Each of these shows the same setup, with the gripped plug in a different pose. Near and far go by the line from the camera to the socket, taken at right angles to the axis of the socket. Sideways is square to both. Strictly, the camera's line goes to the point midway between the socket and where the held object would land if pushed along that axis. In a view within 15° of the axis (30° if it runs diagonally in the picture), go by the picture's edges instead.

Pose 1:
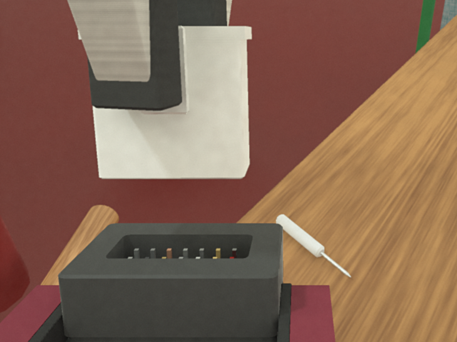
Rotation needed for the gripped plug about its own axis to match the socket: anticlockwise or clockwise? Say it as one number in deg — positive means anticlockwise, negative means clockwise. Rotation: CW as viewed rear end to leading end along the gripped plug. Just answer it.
0

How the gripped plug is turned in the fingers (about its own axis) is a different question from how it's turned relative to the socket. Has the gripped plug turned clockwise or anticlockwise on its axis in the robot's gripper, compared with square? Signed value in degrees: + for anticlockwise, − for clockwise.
14

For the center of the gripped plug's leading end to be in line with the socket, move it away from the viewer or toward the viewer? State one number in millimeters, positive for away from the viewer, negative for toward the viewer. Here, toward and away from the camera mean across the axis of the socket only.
0.1

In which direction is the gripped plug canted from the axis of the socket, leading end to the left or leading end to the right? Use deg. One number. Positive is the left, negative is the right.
0

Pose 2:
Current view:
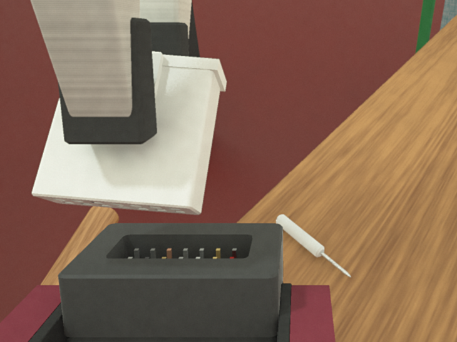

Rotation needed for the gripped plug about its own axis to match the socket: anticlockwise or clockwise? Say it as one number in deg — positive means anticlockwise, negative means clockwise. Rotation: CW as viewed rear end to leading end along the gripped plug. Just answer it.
0

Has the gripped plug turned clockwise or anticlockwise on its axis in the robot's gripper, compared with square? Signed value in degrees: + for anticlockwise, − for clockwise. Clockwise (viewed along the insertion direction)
-1

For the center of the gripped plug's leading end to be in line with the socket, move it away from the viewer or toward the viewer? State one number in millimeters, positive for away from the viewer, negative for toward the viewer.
5.1

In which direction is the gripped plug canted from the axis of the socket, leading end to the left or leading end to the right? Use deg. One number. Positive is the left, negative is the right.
14

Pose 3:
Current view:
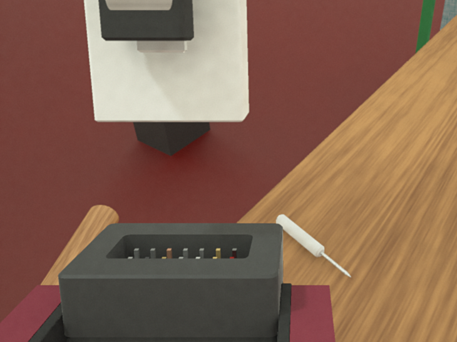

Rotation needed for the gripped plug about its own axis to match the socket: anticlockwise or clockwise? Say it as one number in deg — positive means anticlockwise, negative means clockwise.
0

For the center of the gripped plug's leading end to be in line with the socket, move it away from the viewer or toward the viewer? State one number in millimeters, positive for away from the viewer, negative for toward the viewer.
0.0

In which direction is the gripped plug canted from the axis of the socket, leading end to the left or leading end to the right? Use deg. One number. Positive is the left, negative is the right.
0

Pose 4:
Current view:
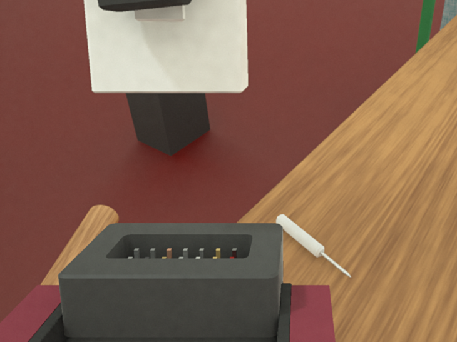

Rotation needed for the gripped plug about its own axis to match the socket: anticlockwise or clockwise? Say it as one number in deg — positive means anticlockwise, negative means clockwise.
0

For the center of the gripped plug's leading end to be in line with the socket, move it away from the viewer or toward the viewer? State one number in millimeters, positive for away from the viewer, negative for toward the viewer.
-0.1

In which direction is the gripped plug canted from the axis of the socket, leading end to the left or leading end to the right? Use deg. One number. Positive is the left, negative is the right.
0

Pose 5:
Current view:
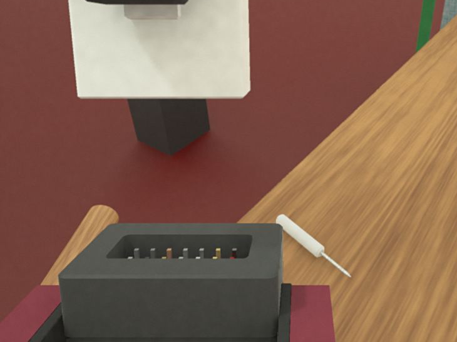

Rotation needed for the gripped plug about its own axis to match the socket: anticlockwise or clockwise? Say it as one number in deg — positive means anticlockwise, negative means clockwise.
0

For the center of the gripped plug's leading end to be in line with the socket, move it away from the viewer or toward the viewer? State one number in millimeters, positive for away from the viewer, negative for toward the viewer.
6.7

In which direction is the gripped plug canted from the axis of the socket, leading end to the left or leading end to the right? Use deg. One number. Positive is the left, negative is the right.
0

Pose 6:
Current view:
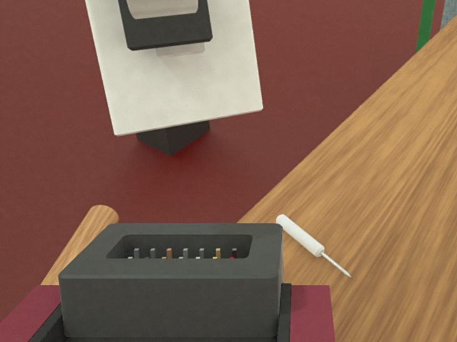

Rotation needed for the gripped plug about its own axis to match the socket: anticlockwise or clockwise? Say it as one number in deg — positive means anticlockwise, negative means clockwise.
-19

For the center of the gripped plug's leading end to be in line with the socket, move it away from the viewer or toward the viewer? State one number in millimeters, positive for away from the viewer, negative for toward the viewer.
-0.3

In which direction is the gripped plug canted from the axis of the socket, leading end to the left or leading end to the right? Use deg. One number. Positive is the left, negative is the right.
-7

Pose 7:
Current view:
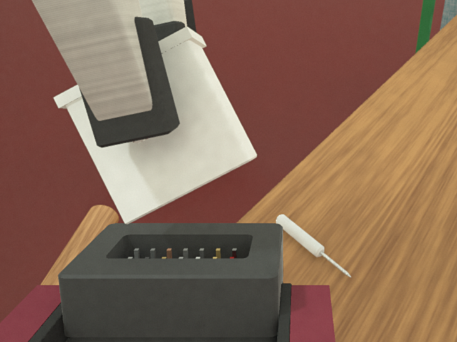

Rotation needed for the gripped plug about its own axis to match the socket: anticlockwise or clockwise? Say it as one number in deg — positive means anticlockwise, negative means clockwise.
0

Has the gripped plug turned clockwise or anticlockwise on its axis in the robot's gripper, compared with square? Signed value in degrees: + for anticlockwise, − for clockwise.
3

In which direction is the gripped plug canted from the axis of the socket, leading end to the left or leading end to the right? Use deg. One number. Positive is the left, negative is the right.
-23
